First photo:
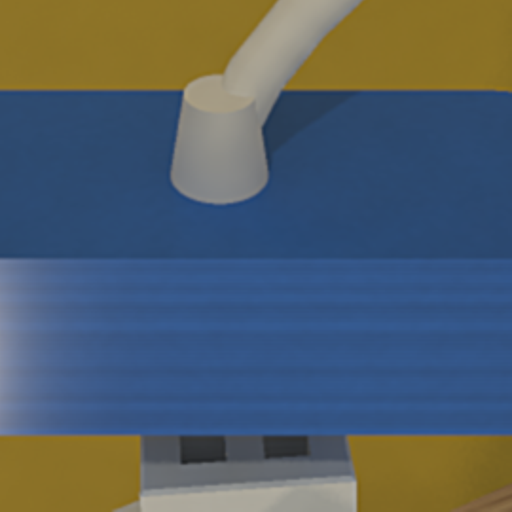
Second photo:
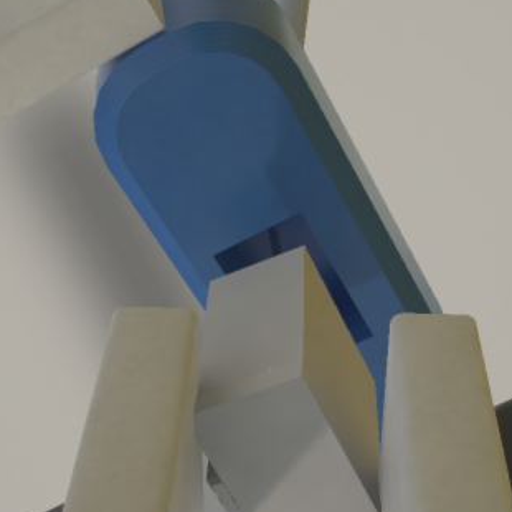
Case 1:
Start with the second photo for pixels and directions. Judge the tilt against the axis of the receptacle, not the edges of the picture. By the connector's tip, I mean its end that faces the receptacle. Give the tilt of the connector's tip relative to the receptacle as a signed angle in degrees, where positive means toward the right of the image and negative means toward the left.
+7°
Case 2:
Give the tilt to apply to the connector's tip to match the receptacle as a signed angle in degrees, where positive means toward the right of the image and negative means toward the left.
-7°
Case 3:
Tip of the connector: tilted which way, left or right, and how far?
7° to the right
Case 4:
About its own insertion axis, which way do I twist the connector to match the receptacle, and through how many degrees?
Counterclockwise, through 2 degrees.
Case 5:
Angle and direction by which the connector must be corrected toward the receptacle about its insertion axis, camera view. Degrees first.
2° counterclockwise
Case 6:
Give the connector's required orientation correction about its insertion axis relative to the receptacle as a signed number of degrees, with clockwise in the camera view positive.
-2°
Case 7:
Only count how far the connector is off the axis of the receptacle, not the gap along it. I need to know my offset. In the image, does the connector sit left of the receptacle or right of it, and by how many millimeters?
Left of it, 1 mm
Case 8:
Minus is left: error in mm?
-1 mm
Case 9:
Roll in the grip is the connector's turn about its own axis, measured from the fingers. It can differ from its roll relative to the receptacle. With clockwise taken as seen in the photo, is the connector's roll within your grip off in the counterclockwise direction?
Yes
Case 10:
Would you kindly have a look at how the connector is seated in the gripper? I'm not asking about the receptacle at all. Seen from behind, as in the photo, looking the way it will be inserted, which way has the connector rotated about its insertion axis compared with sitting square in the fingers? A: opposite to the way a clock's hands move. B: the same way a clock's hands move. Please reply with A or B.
A
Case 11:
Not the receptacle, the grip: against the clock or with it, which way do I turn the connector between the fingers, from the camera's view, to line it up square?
with
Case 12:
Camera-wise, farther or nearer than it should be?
Nearer
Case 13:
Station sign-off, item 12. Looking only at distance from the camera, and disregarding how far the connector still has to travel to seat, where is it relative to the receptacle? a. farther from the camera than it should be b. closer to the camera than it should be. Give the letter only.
b
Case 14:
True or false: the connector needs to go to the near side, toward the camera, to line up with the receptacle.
False
